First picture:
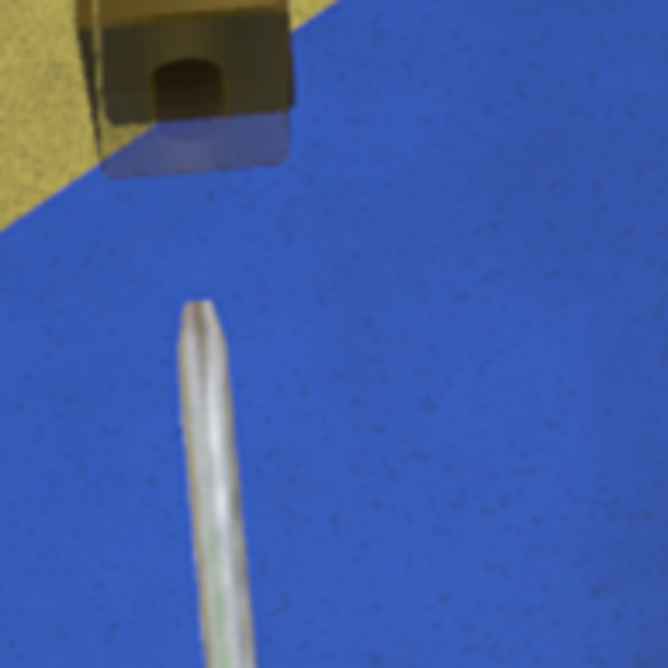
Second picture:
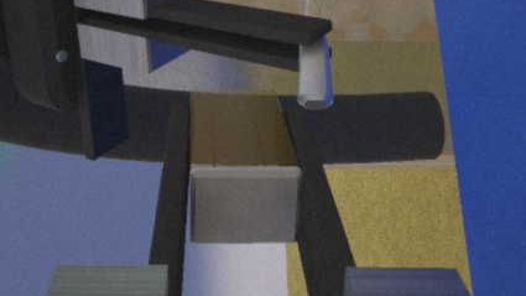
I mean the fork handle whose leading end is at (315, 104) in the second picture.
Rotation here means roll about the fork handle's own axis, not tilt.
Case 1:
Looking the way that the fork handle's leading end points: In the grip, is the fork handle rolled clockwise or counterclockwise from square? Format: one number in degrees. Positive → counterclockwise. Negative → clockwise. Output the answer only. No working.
-1
